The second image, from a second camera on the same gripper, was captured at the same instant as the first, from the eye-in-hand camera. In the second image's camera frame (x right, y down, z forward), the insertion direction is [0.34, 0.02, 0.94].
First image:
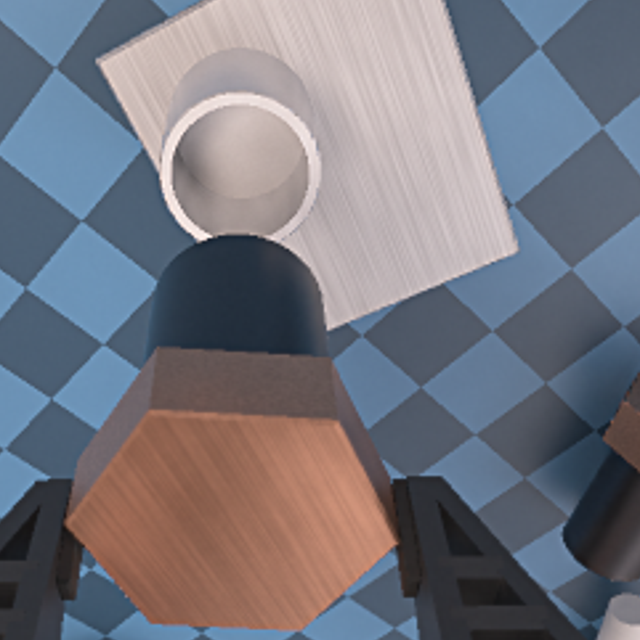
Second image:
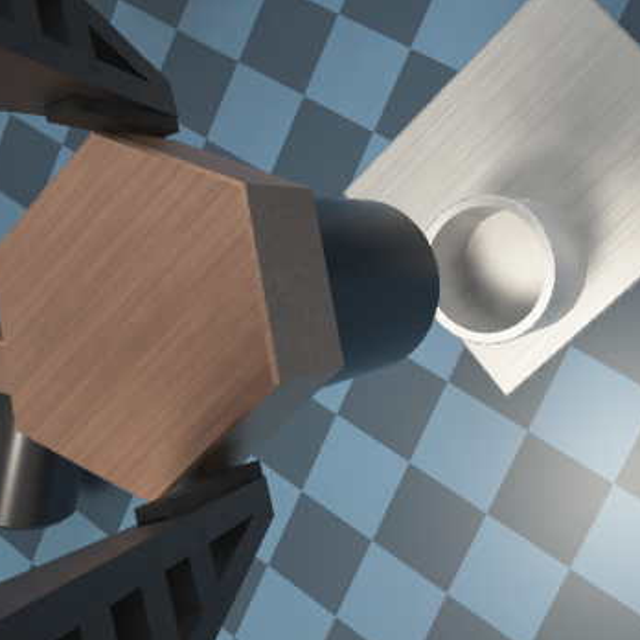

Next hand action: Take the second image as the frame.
It's lined up and straight, so slide it straight in.

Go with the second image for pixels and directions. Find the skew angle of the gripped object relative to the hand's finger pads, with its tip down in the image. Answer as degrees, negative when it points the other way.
0
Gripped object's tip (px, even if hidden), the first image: (237, 309)
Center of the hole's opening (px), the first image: (240, 176)
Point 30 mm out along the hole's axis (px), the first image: (239, 241)
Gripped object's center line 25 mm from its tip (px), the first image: (236, 394)
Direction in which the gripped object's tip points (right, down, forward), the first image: [0.00, -0.69, 0.72]
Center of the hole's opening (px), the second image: (484, 269)
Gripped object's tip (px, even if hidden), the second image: (367, 284)
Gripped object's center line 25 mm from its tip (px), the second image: (282, 294)
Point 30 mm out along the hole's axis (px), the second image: (430, 276)
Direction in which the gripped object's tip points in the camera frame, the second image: [0.34, 0.02, 0.94]
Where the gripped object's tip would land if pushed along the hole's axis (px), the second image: (483, 269)
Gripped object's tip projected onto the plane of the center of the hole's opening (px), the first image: (240, 176)
